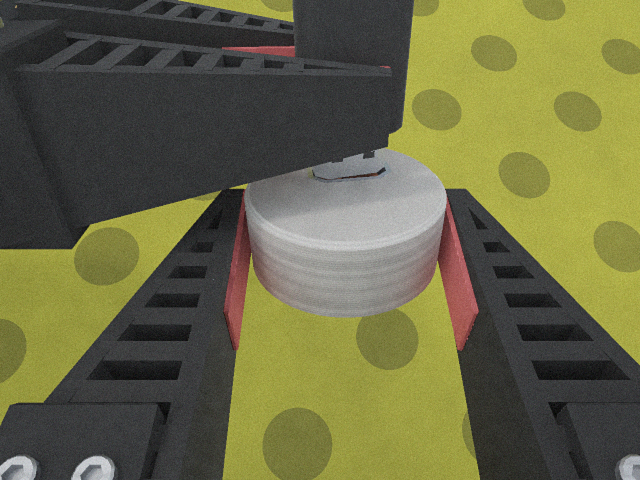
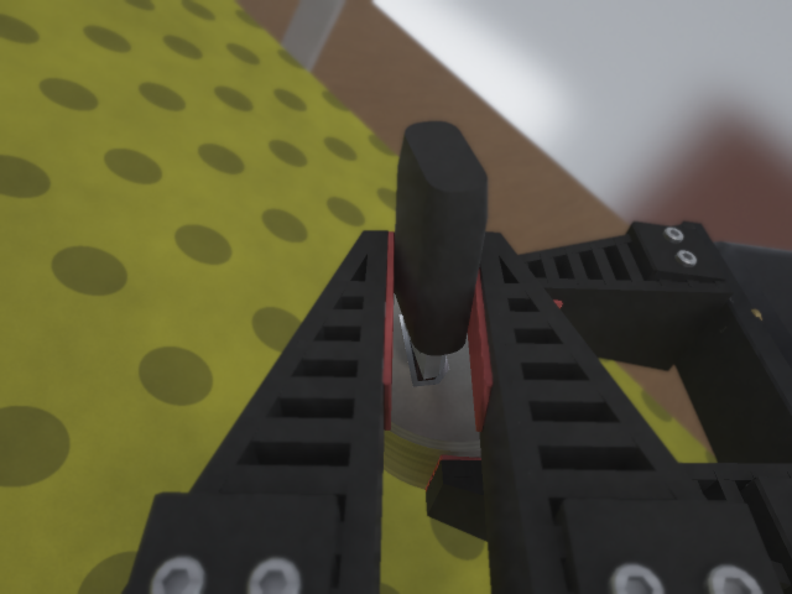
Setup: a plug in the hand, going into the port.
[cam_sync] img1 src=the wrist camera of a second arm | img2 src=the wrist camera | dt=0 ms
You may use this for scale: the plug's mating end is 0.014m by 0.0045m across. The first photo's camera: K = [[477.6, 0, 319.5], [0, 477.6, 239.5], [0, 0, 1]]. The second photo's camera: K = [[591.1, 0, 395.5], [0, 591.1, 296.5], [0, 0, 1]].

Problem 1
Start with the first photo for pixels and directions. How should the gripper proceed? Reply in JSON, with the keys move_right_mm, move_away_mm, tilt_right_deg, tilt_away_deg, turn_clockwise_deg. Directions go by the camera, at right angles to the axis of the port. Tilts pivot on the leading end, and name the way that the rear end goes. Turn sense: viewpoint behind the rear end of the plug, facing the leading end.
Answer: {"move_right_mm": 0.0, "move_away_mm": 0.0, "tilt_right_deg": 0, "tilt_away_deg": 2, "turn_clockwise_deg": 7}
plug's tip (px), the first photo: (349, 171)
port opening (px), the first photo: (349, 172)
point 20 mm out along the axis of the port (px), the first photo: (351, 68)
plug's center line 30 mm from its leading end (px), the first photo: (353, 4)
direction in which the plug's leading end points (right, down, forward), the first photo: [0.02, 0.79, 0.61]
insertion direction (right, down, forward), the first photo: [0.02, 0.81, 0.59]
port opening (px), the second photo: (424, 347)
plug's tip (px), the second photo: (424, 346)
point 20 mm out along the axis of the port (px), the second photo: (429, 266)
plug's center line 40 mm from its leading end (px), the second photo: (444, 154)
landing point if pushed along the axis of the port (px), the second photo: (424, 347)
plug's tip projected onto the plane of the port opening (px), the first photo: (349, 172)
